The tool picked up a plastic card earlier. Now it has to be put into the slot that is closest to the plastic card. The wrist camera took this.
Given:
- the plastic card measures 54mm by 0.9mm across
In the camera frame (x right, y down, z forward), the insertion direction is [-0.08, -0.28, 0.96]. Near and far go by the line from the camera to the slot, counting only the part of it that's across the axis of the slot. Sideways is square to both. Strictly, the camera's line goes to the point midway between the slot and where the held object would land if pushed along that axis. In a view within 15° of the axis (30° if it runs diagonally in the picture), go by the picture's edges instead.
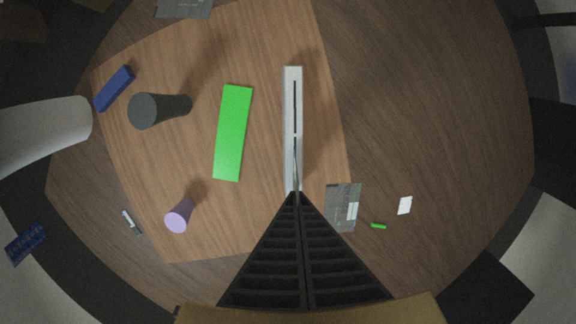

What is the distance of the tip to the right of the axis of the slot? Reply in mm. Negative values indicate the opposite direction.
-5.0
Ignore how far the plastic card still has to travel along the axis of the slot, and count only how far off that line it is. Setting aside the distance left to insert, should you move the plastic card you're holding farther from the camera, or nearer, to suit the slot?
Nearer
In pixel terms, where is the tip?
[293, 170]
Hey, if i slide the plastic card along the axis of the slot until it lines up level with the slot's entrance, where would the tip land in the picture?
[292, 168]
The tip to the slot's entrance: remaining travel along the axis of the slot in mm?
Can't tell exactly from this far: probably 0 to 10 mm. A closer look would help.
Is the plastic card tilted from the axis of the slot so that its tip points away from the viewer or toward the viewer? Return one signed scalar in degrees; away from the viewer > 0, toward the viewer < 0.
-2
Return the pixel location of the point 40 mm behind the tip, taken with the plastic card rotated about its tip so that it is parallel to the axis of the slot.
[298, 184]
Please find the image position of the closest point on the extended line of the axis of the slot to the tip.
[295, 163]
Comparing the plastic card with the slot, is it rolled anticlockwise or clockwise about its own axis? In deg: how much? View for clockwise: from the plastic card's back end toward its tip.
Clockwise, 1 degree
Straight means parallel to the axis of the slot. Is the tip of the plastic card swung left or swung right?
It's swung right.
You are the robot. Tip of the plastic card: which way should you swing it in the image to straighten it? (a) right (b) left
b
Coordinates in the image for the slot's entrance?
[295, 161]
